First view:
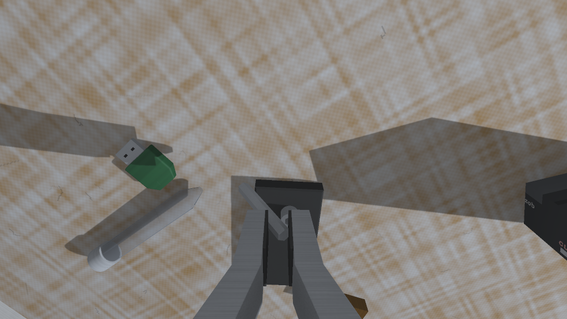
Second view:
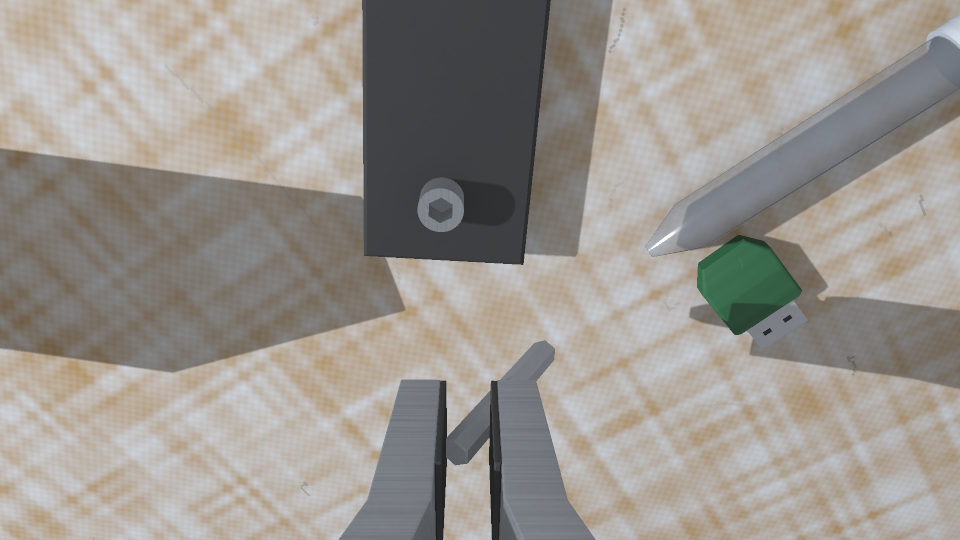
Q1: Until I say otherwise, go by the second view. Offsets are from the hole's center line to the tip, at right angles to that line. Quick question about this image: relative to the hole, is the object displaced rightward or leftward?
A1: It's displaced rightward.
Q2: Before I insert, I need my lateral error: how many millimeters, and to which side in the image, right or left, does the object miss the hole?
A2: 21.5 mm, right
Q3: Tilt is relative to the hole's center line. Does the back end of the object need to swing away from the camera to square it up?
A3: Yes
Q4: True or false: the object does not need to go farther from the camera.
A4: True
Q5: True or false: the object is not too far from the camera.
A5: False
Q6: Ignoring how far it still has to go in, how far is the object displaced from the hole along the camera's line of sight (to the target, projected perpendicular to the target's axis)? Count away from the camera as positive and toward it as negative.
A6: +31.0 mm
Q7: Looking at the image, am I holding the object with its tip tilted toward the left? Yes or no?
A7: No
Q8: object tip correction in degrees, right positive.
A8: -29
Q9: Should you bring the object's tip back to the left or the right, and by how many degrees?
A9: The left, 29°
